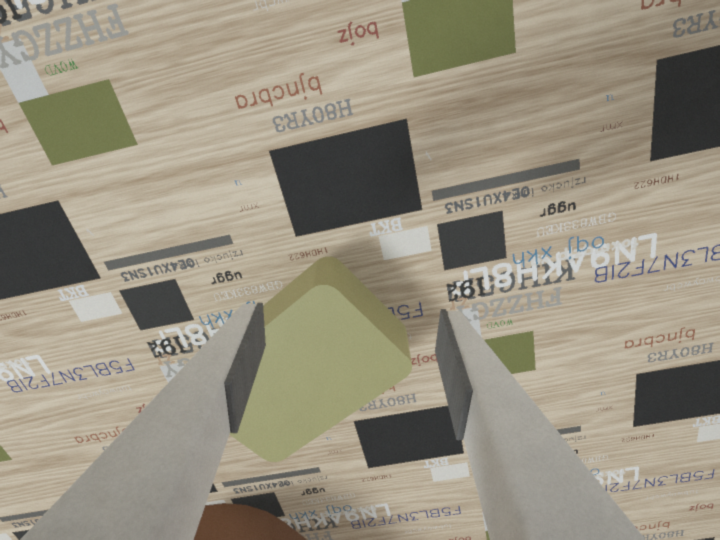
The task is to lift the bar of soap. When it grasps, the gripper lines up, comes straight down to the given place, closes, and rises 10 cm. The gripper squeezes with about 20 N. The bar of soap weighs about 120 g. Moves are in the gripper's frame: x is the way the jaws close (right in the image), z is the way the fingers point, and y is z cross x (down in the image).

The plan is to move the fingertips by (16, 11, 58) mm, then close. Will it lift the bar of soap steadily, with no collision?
No

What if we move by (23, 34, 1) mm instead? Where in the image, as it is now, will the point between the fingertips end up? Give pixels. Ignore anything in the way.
(413, 409)

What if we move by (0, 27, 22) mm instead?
(350, 353)
